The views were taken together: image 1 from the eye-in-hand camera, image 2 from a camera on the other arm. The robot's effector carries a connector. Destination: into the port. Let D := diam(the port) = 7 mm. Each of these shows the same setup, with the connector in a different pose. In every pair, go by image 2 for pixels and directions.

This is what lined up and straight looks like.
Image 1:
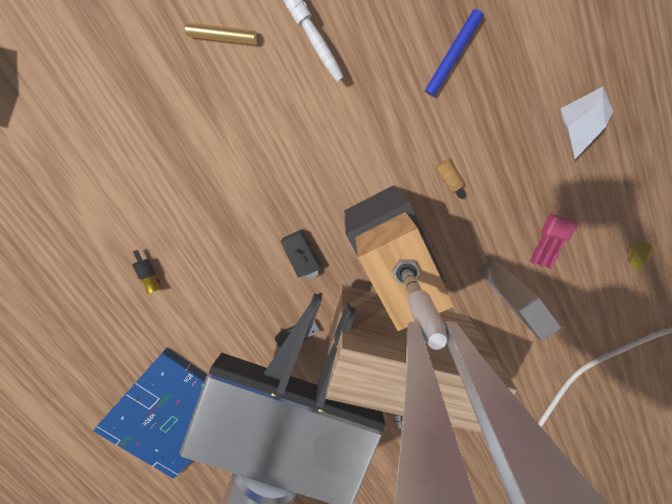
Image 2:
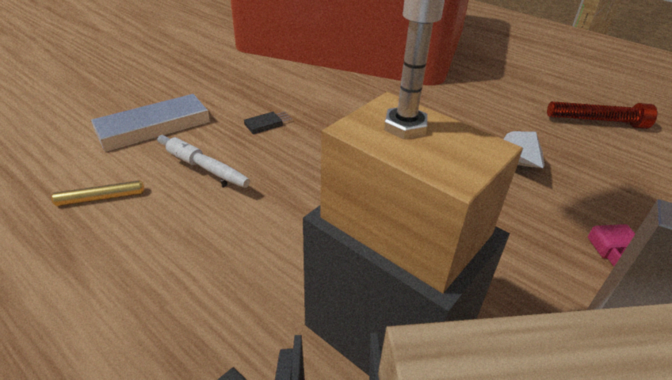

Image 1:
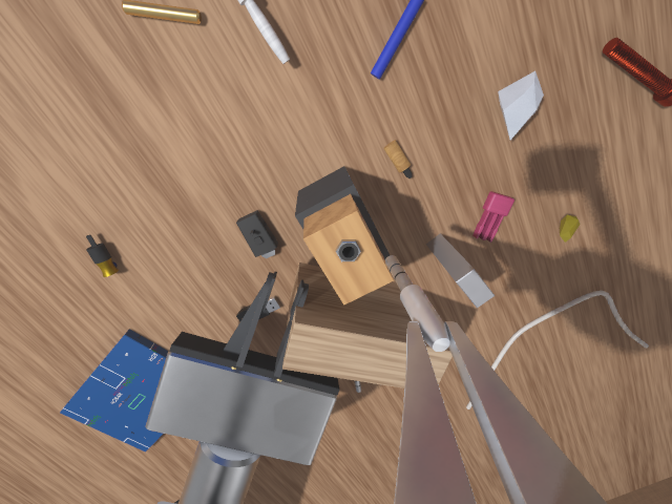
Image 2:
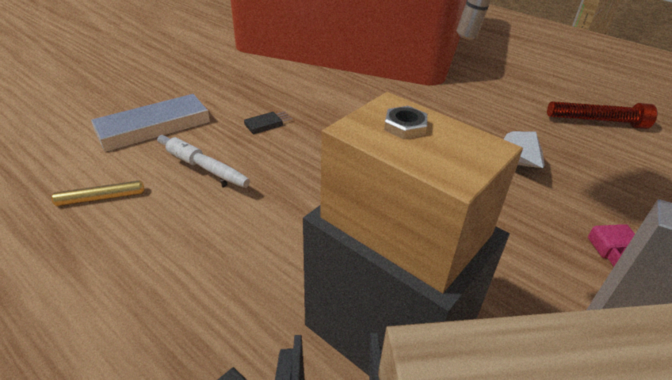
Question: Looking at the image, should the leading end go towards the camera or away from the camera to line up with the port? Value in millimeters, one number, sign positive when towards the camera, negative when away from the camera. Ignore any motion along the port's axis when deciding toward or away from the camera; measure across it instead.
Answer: 14.9

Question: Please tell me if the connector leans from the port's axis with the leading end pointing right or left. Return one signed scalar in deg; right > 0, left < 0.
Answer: -7
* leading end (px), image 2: (466, 35)

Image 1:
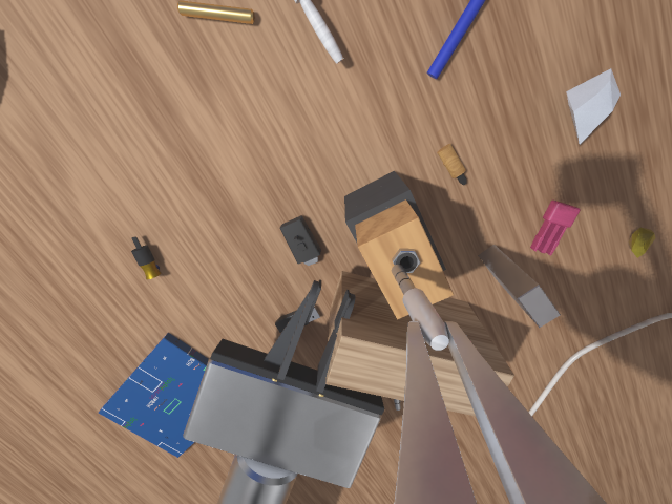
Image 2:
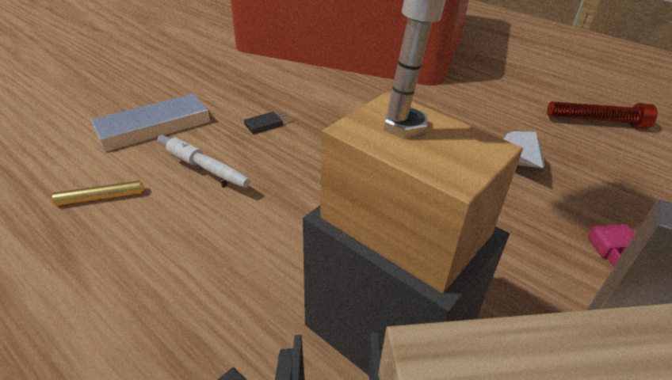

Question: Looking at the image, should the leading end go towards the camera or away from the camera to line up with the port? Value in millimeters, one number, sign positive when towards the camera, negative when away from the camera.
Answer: -5.1

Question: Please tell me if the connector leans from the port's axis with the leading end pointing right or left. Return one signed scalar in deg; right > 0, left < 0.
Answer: -5
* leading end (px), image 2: (396, 117)

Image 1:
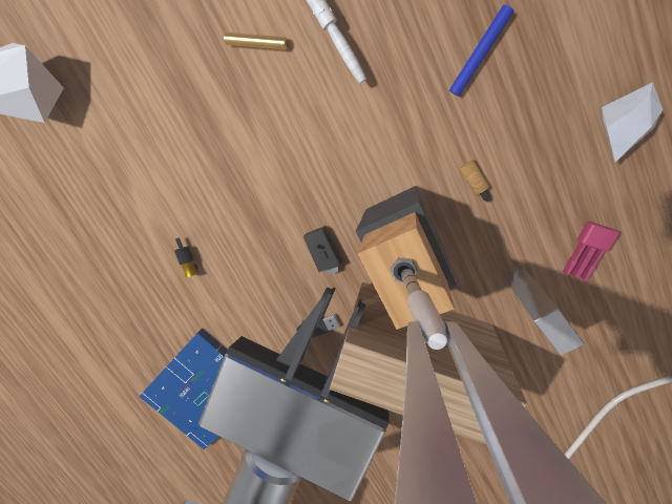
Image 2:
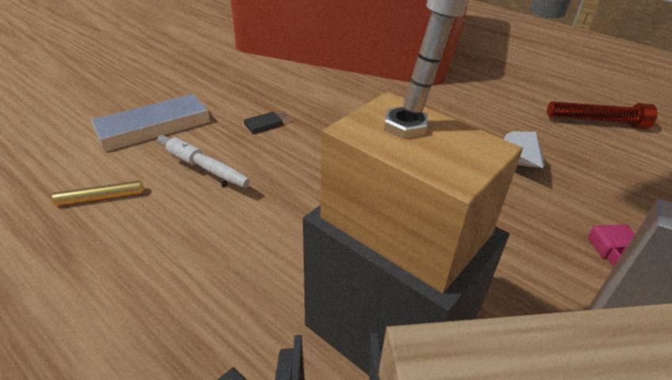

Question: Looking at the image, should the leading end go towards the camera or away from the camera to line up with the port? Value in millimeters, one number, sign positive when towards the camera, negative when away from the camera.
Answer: 0.7

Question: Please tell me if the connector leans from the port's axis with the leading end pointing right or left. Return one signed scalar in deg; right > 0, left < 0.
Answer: -8
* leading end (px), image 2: (412, 110)
